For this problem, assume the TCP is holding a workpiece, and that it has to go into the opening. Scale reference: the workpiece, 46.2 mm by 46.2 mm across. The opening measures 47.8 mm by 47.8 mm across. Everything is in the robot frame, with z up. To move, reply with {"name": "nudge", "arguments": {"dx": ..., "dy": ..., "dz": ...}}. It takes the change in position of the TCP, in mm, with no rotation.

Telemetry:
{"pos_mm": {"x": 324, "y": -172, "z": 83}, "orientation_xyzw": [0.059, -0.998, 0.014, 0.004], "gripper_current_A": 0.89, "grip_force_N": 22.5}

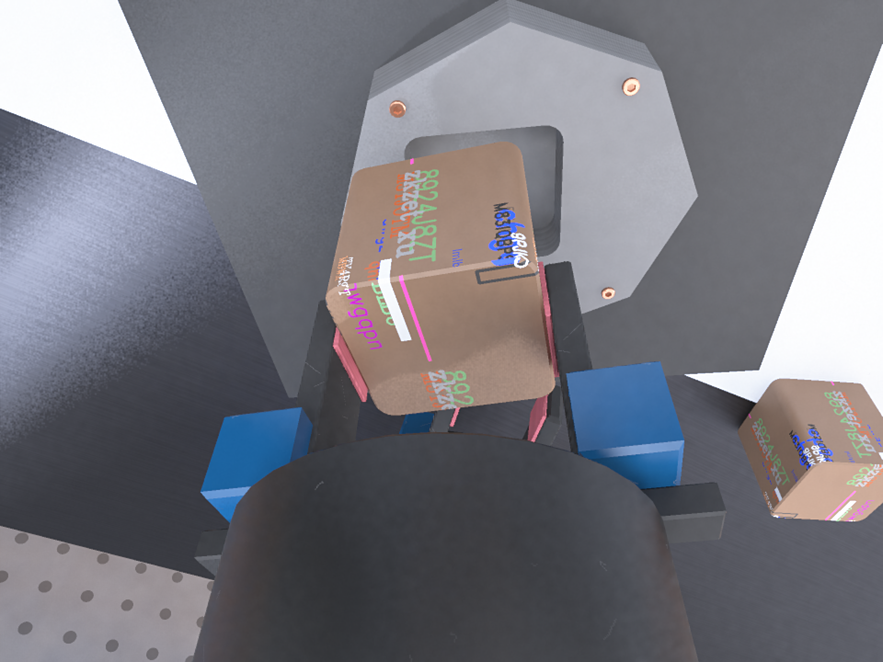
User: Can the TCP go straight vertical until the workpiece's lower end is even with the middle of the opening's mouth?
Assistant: {"name": "nudge", "arguments": {"dx": 0, "dy": 0, "dz": -23}}

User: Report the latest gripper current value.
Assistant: 0.89 A
